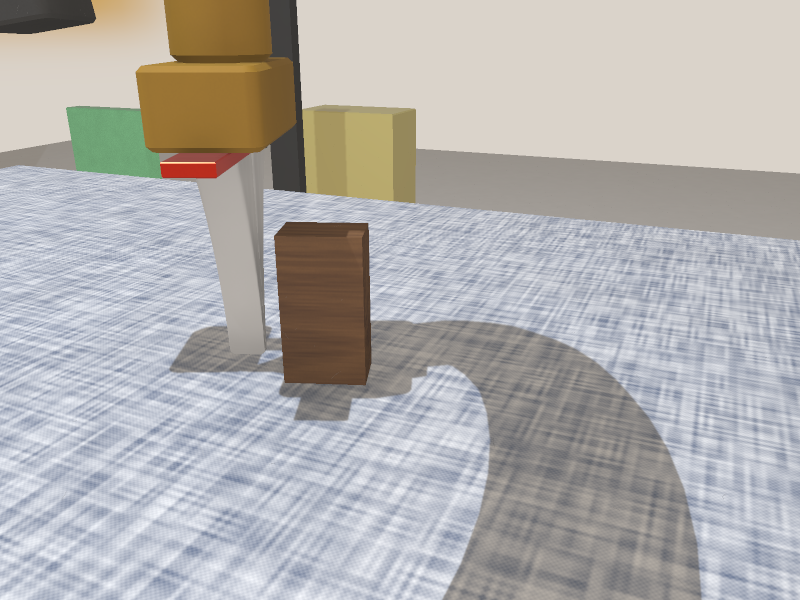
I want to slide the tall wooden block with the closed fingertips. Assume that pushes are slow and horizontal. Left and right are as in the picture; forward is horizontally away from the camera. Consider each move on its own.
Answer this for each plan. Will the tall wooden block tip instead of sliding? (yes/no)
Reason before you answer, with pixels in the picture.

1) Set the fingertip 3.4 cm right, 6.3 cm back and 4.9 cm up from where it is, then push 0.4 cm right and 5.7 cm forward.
Center of mass: (326, 303)
Path: (294, 306) to (321, 261)
The push is 6.0 cm up, and the edge of the base is 1.2 cm past the center of mass.
Tipping takes table friction over about 0.2, and most tables have more.
Answer: yes

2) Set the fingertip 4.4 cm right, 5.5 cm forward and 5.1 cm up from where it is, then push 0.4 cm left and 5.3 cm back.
Center of mass: (326, 303)
Path: (342, 224) to (325, 253)
The push is 6.1 cm up, and the edge of the base is 1.2 cm past the center of mass.
Tipping takes table friction over about 0.2, and most tables have more.
Answer: yes
